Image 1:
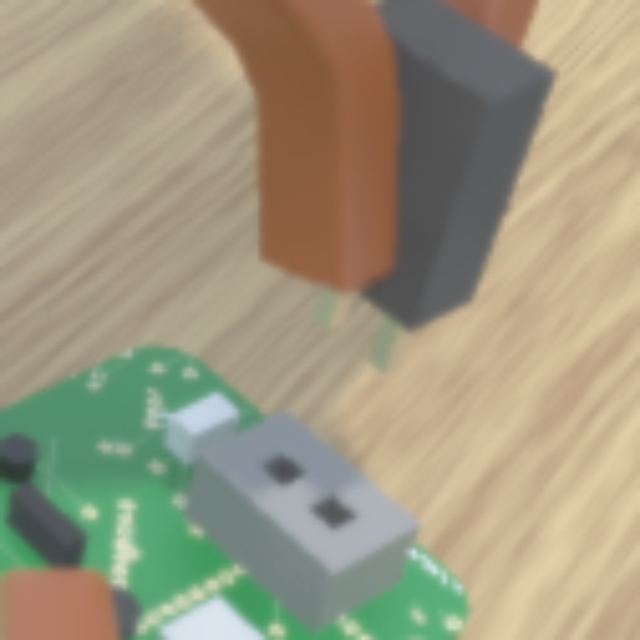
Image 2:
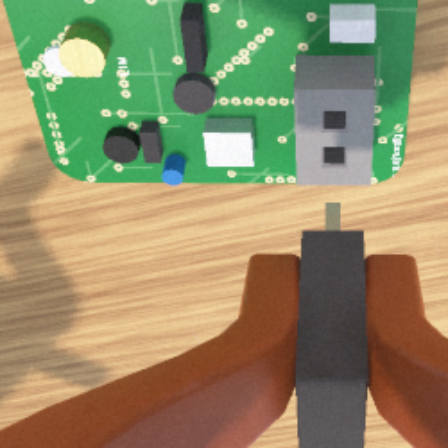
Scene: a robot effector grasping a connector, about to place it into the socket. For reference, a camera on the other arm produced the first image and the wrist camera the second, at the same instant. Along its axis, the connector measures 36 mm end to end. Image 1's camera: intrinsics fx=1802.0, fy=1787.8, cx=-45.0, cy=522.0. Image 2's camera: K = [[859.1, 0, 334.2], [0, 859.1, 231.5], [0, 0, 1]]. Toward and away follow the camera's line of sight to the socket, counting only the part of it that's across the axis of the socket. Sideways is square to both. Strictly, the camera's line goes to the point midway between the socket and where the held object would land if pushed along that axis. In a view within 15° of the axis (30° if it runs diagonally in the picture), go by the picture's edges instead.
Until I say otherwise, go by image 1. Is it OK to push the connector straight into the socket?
Yes. It's lined up and straight, so push it straight in.
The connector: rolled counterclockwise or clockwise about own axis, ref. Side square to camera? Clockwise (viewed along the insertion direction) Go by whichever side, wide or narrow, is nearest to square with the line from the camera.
Clockwise
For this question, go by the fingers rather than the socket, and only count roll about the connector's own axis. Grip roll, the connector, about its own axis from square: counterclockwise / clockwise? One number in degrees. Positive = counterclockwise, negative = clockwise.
0
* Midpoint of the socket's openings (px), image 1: (308, 488)
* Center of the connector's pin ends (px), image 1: (355, 342)
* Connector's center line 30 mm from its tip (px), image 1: (434, 94)
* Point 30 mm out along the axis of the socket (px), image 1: (376, 280)
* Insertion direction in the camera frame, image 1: [-0.08, 0.68, 0.73]
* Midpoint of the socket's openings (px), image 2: (334, 139)
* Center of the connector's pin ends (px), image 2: (332, 226)
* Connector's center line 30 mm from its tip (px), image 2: (331, 381)
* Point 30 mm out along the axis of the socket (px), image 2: (333, 264)
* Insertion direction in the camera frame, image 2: [0.00, -0.71, 0.70]
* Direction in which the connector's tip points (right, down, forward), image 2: [0.00, -0.71, 0.71]
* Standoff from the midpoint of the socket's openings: 21.8 mm
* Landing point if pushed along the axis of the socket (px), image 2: (333, 139)
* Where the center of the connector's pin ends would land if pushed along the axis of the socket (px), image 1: (307, 488)
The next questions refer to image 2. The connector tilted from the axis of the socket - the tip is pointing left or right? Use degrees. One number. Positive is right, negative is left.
0
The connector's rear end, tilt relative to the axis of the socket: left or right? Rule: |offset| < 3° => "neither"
neither
